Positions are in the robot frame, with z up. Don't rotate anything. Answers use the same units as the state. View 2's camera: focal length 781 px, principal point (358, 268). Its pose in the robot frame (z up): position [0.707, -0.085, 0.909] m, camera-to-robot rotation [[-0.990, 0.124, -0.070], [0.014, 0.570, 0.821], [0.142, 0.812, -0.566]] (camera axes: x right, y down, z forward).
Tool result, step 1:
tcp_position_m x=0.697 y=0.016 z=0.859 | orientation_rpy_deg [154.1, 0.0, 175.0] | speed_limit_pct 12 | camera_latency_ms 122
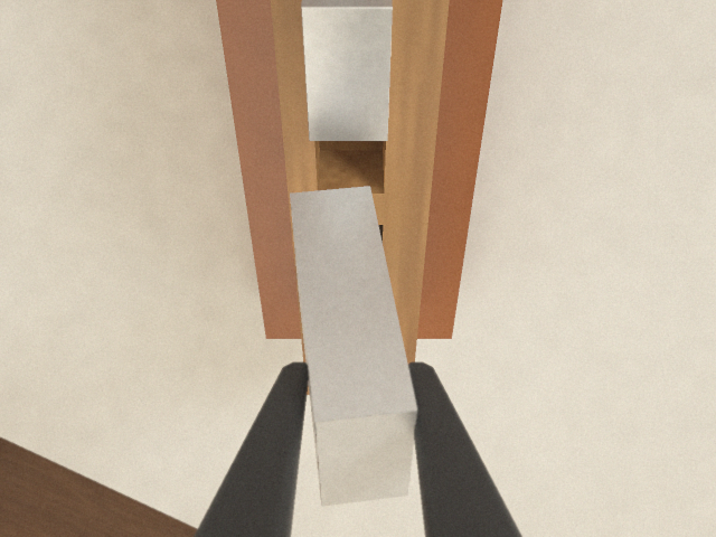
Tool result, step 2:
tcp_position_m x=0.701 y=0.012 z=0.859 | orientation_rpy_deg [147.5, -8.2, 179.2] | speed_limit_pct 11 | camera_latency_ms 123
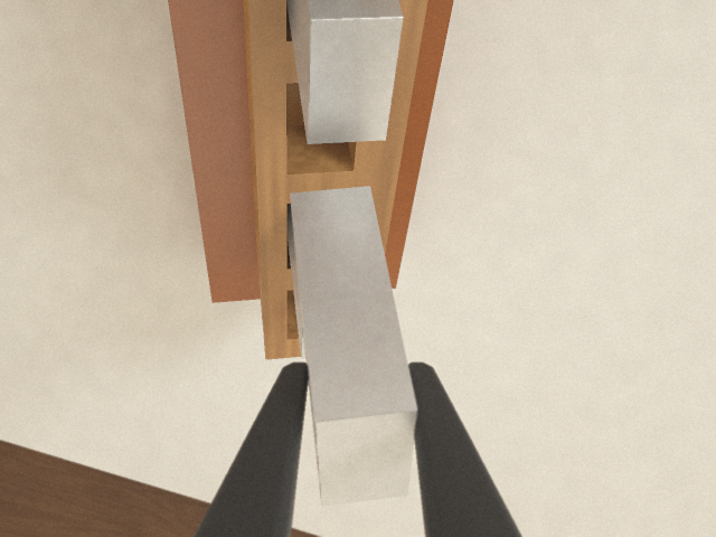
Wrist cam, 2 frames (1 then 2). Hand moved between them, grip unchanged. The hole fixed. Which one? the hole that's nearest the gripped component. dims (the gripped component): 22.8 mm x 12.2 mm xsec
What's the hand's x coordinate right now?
0.701
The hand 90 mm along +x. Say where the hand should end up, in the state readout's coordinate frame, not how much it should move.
x=0.791 y=0.012 z=0.859
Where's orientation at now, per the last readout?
[147.5, -8.2, 179.2]
